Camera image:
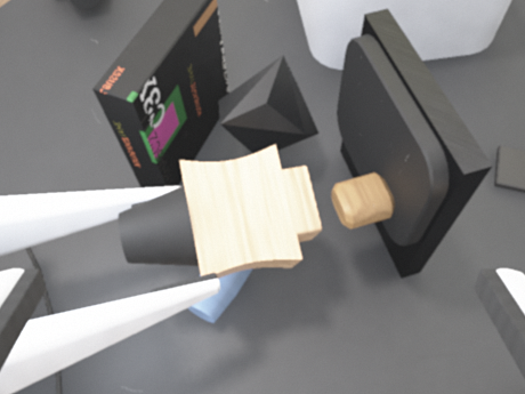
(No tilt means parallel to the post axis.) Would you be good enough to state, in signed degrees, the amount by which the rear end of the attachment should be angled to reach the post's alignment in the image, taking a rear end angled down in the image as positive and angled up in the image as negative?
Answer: +5°

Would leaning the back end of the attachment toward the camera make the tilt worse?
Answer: Yes

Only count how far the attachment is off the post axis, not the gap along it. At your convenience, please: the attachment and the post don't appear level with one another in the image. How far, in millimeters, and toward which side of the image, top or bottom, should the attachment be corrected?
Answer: Toward the bottom, 4 mm
